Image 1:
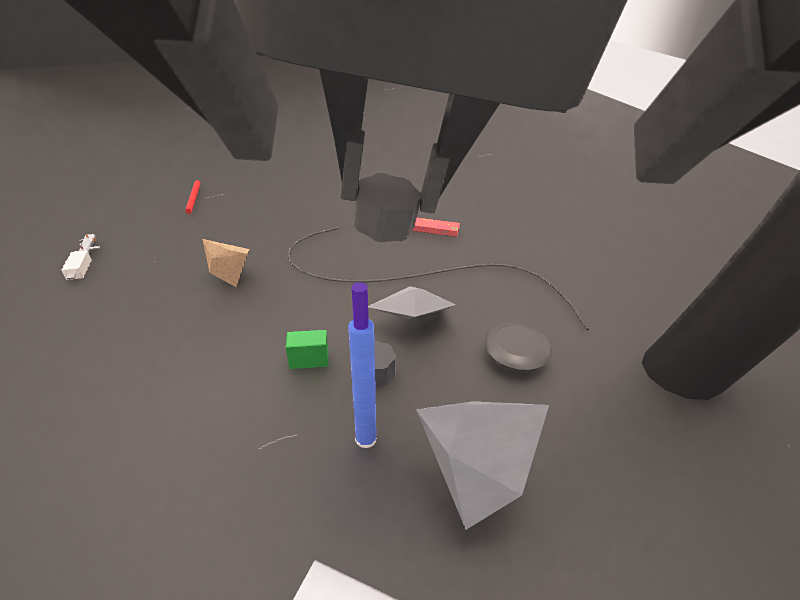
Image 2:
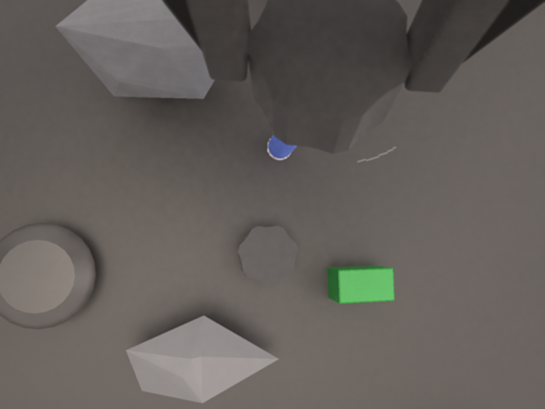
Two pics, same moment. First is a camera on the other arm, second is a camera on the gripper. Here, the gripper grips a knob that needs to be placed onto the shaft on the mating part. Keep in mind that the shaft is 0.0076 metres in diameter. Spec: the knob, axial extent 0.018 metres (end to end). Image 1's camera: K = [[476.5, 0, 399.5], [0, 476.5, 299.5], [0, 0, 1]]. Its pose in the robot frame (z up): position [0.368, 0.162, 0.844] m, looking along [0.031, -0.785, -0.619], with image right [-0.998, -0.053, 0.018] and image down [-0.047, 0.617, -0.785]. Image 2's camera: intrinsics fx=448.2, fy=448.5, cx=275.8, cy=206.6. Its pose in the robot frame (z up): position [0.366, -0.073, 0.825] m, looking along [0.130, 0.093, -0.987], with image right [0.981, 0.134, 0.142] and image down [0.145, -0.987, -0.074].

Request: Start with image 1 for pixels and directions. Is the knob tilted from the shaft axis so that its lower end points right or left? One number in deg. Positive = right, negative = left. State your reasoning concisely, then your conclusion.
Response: Lower end at (383, 223)
10 mm back along its center line: (386, 205)
If it were straight, that would be at (383, 203)
The difference has a component of 3.3 px right
At about 2.17 px/mm, that's 3.3 / 2.17 = 1.5 mm
Its tail end leans asin(1.5 / 10) = 9° that way, so its lower end points left
Final answer: -9

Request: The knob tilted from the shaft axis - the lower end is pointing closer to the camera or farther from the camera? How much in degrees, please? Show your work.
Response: If it were straight, the knob would be seen about 61° from end-on
It's seen about 54° from end-on
Its tail end leans 61 - 54 = 7° closer to the camera, so its lower end points farther from the camera
Final answer: 7° farther

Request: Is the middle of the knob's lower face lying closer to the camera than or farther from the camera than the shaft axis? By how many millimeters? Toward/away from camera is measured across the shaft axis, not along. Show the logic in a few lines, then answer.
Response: Image 1: lower end at (383, 223), shaft at (359, 287)
Image 2: lower end at (321, 89), shaft at (343, 59)
Let g be the gap along the axis, d the offset away from image 1's camera, and s the offset to the right in image 1
s ≈ 12.0 mm
In image 1 it looks 29.8 mm out along the axis: 0.8 g + 0.6 d - 0.02 s = 29.8
In image 2 it looks -7.6 mm out along the axis: 0.47 g - 0.73 d - 0.5 s = -7.6
Solving: g = 24.2 mm, d = 17.8 mm
Final answer: 17.8 mm farther
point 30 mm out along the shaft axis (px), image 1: (357, 231)
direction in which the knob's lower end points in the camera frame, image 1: [-0.18, 0.69, 0.71]
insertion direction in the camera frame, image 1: [-0.02, 0.79, 0.62]
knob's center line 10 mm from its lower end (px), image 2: (326, 65)
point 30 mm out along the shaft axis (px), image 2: (385, 2)
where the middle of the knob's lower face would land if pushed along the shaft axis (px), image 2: (299, 119)
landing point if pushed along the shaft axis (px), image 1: (383, 265)
